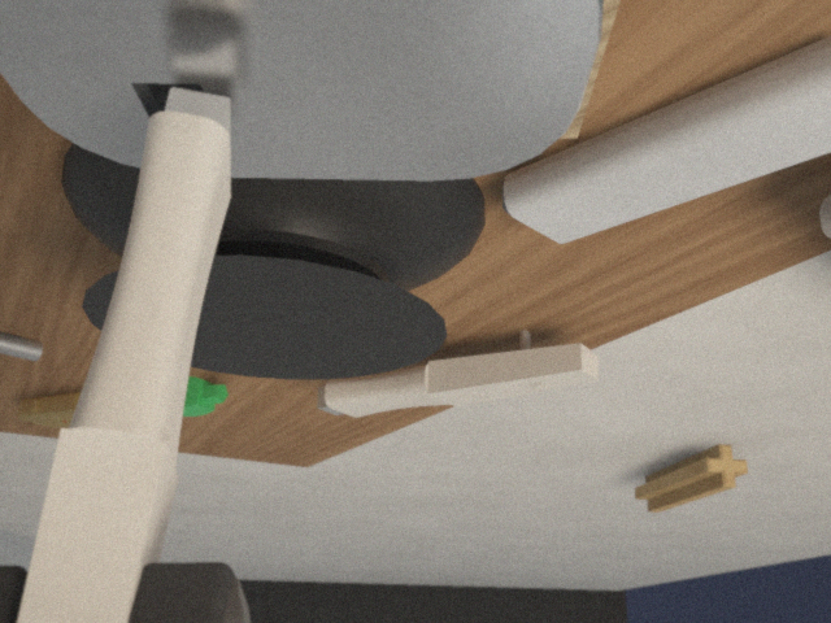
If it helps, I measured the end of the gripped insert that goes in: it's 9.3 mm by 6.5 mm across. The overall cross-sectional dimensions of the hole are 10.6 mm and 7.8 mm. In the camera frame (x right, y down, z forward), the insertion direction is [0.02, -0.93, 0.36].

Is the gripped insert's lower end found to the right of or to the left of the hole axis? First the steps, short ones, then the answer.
Leading end at (202, 116), hole at (178, 111)
Gap along the axis ≈ 1.4 mm
Pushed straight in, it lands at (204, 106)
Its miss has a component of 24.8 px to the right
Scale that way ≈ 8.99 px/mm
Offset = 24.8 / 8.99 = 2.8 mm
So: right
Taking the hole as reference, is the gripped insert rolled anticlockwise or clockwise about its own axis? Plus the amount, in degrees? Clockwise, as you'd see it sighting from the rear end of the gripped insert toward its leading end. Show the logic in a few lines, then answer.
Across its leading end, its midline runs from (175, 111) to (229, 121)
Matched to the hole, that would run from (176, 114) to (229, 118)
So it's rolled about 11° clockwise
So: 11° clockwise
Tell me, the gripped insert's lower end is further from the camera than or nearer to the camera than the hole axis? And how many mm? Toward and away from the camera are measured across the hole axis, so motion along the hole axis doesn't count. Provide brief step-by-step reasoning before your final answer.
Leading end at (202, 116), hole at (178, 111)
Gap along the axis ≈ 1.4 mm
Pushed straight in, it lands at (204, 106)
Its miss has a component of 9.8 px nearer to the camera
Scale that way ≈ 4.75 px/mm
Offset = 9.8 / 4.75 = 2.1 mm
So: 2.1 mm nearer
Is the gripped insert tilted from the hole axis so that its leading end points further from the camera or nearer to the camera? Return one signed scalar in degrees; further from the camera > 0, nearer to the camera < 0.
3
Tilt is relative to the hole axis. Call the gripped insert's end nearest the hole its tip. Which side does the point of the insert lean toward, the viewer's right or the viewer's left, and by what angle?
The viewer's right, 4°
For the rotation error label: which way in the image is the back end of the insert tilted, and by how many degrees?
Left, 4°
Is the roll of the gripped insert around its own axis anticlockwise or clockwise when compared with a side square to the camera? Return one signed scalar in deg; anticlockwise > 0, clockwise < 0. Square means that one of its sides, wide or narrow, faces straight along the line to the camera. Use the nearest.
9
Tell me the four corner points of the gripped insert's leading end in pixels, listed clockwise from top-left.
(172, 87), (229, 97), (230, 143), (177, 134)
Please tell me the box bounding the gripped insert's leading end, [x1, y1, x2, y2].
[172, 87, 230, 143]
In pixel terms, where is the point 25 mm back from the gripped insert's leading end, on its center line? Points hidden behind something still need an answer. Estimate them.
(157, 313)
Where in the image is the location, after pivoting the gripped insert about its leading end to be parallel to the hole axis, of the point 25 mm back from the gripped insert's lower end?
(175, 320)
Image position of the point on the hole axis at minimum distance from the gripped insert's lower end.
(176, 121)
